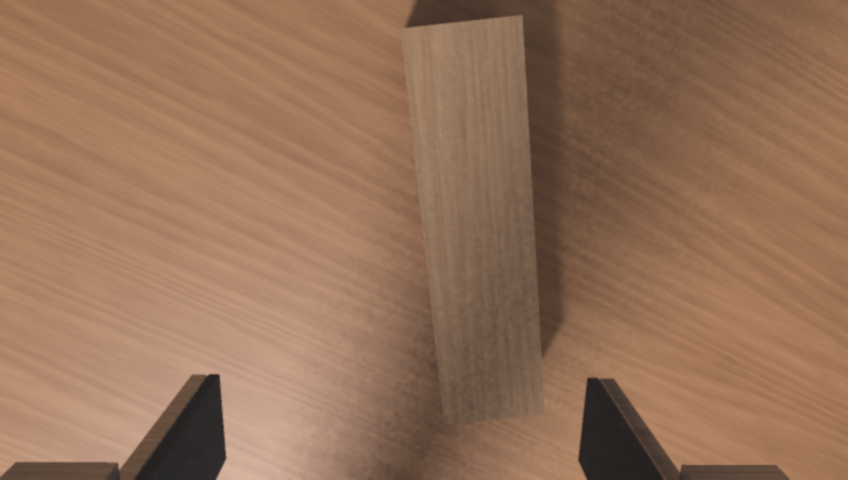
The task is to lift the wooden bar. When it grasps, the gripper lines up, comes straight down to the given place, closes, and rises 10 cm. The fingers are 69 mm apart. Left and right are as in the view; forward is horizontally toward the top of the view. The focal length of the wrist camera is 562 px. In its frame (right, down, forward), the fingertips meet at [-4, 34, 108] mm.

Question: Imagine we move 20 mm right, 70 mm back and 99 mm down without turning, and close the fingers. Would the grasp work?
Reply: No.

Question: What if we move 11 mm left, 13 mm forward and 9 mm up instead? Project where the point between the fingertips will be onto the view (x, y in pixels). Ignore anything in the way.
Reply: [336, 383]

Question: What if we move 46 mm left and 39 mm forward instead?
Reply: [138, 220]

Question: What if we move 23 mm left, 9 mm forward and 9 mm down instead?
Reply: [293, 354]

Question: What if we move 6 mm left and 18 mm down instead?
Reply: [378, 372]

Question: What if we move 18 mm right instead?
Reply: [495, 416]
